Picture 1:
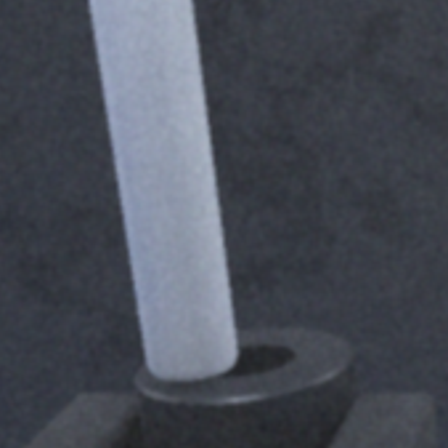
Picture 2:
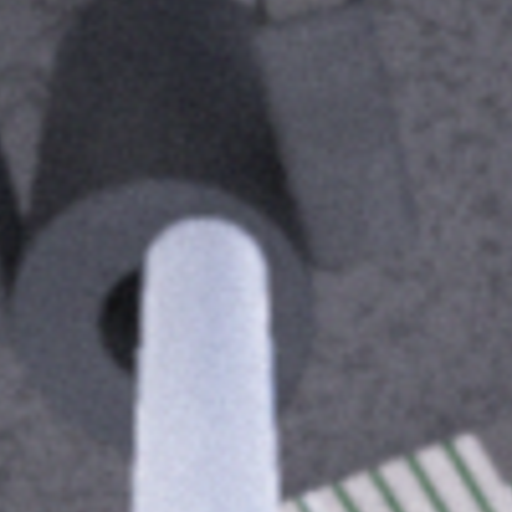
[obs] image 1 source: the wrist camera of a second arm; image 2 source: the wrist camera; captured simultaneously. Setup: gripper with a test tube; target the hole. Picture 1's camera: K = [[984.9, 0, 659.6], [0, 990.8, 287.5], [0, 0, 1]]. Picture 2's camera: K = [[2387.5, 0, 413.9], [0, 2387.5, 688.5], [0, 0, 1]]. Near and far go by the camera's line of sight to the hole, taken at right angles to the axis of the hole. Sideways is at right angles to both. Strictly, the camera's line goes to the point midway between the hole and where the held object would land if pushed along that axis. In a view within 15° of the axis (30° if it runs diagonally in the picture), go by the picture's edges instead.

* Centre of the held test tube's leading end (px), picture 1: (194, 366)
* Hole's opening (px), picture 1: (248, 360)
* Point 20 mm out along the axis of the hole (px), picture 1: (227, 198)
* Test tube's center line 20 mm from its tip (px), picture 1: (170, 198)
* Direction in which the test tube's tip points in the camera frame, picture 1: [0.00, 0.96, 0.29]
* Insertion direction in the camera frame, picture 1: [0.00, 0.96, 0.29]
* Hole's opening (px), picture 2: (164, 325)
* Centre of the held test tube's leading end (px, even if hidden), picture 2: (204, 270)
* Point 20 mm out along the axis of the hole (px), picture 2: (161, 436)
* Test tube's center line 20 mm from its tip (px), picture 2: (205, 377)
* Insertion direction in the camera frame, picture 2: [-0.08, -0.55, 0.83]
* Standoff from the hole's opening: 0.8 mm
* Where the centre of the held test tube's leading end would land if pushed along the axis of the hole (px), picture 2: (204, 266)
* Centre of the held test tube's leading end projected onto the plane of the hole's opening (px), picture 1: (195, 372)
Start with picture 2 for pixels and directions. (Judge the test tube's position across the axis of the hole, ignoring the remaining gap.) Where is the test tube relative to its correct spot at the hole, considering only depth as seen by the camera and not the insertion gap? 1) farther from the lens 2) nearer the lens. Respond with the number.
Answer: 2
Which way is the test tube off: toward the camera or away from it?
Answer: Toward the camera, 5.3 mm.
